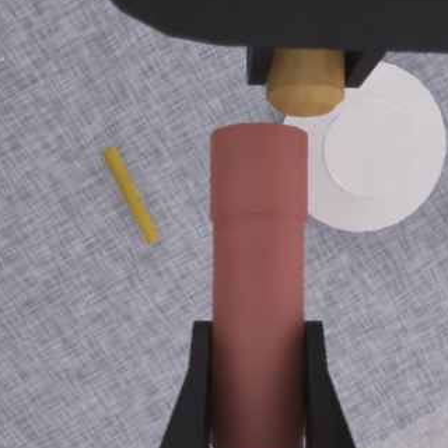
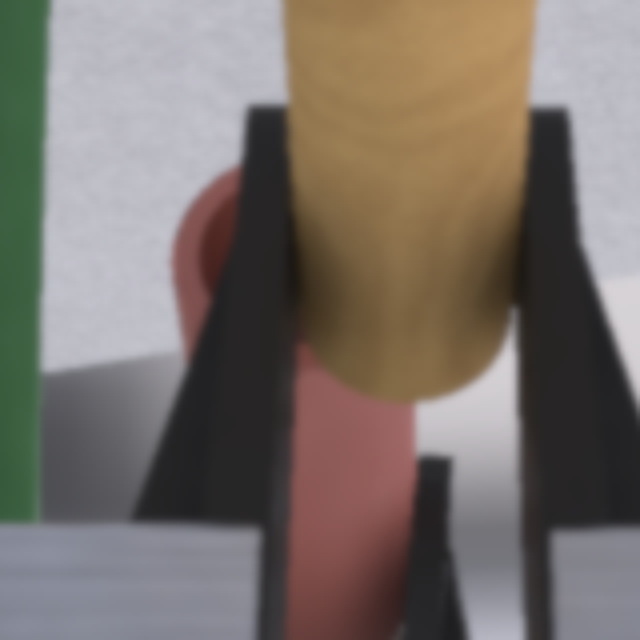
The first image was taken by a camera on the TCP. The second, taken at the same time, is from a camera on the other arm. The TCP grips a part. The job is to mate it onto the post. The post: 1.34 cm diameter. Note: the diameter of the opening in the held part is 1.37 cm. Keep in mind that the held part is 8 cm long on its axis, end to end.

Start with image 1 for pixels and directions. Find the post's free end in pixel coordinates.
(305, 109)

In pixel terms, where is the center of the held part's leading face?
(259, 134)

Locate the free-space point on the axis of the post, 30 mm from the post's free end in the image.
(305, 286)

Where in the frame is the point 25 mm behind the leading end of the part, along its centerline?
(258, 275)

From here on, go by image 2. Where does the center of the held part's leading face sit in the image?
(299, 253)

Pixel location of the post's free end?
(406, 325)

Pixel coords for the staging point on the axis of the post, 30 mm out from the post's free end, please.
(405, 534)

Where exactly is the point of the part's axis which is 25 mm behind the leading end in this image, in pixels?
(310, 425)

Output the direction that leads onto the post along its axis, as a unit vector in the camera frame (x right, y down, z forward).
[0.00, -0.65, -0.76]

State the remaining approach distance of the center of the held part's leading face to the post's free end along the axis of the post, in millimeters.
2.6 mm

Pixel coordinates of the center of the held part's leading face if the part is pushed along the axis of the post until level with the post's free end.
(298, 231)

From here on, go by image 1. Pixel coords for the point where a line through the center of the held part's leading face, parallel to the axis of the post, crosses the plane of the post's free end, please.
(259, 120)

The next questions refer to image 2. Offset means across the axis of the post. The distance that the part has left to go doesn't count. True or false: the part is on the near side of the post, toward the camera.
False

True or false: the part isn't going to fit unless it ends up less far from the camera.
True

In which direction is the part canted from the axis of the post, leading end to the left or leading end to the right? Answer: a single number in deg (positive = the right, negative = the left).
0

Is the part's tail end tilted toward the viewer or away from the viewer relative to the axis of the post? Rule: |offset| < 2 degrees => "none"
none

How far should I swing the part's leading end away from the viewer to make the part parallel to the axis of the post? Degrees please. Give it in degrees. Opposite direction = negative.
1
